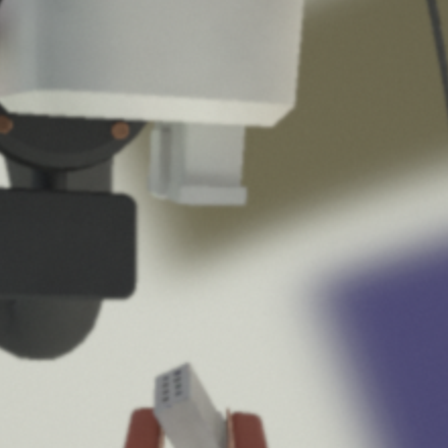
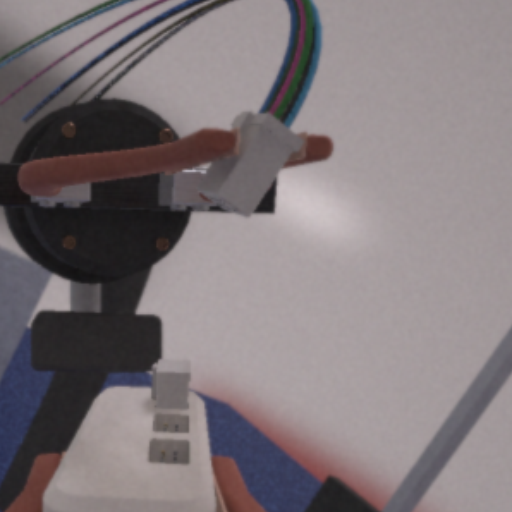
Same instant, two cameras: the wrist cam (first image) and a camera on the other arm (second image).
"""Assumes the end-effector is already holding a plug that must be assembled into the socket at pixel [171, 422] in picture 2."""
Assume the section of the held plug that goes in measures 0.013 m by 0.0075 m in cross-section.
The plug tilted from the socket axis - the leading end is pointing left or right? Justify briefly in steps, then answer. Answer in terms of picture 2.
Leading end at (221, 203)
10 mm back along its center line: (252, 153)
If it were straight, that would be at (224, 144)
The difference has a component of 29.2 px right
At about 5.74 px/mm, that's 29.2 / 5.74 = 5.1 mm
Its back end leans asin(5.1 / 10) = 31° that way, so its leading end points left
So: left
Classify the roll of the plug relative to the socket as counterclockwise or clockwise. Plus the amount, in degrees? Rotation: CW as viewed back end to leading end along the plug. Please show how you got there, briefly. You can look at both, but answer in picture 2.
Across its leading end, its midline runs from (204, 192) to (236, 214)
Matched to the socket, that would run from (203, 192) to (238, 214)
So it's rolled about 19° counterclockwise
So: counterclockwise, 19 degrees
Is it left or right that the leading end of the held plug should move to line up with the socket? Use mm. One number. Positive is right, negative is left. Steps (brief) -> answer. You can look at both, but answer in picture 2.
Leading end at (221, 203), socket at (171, 422)
Gap along the axis ≈ 45.6 mm
Pushed straight in, it lands at (207, 441)
Its miss has a component of 37.5 px right
Scale that way ≈ 4.82 px/mm
Offset = 37.5 / 4.82 = 7.8 mm
So: -7.8
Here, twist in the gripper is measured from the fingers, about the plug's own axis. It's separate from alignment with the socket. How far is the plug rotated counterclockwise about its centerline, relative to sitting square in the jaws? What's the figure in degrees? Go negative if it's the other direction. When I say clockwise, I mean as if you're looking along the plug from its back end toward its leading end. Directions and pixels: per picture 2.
-3
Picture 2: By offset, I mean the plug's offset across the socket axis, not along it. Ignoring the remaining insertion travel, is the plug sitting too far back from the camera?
No.
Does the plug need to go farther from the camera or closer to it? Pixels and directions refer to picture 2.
Farther from the camera, by 11.1 mm.
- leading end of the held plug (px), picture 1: (171, 385)
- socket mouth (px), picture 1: (158, 120)
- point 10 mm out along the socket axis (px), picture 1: (155, 190)
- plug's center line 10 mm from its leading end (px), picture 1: (196, 427)
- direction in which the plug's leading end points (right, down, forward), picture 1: [-0.45, -0.81, -0.38]
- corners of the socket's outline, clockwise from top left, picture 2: (154, 413), (188, 414), (189, 433), (151, 431)
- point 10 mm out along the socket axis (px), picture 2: (172, 378)
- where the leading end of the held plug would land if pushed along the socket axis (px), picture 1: (184, 121)
